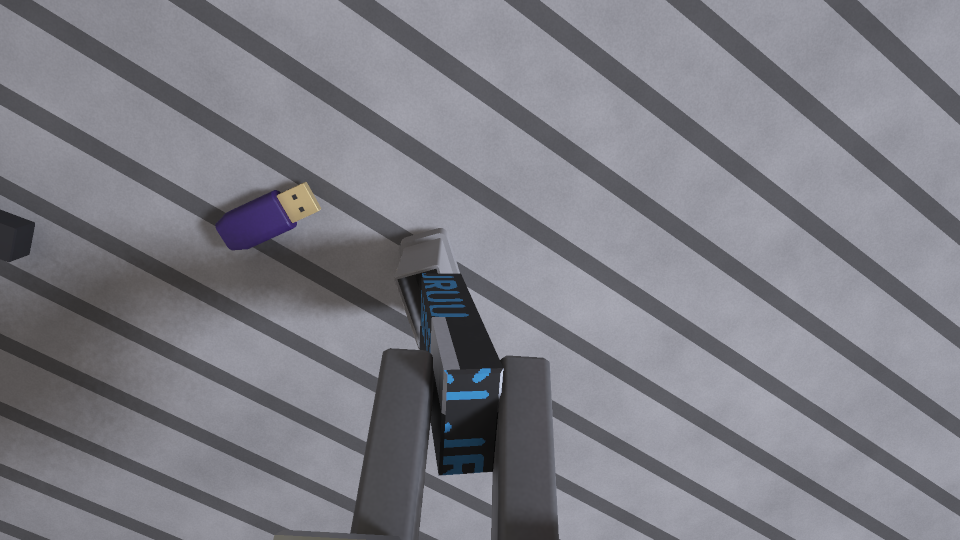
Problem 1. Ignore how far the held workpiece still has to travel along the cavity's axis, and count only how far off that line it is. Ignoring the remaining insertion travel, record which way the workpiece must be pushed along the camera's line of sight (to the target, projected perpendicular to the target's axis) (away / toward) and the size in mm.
Away, 3.1 mm
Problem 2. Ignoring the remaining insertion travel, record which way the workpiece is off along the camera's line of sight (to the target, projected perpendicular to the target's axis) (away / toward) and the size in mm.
Toward, 3.1 mm
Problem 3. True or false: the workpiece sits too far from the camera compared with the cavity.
False
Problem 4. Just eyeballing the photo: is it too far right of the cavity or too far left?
It's too far right.
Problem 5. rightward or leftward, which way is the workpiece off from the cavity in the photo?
rightward
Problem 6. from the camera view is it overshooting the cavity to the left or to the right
to the right
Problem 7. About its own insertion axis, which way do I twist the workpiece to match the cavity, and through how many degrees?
Counterclockwise, through 19 degrees.
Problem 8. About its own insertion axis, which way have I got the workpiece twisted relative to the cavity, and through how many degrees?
Clockwise, through 19 degrees.
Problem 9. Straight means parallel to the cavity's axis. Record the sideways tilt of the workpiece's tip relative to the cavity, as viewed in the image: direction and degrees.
Left, 8°
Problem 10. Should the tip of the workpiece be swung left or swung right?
It should be swung right.
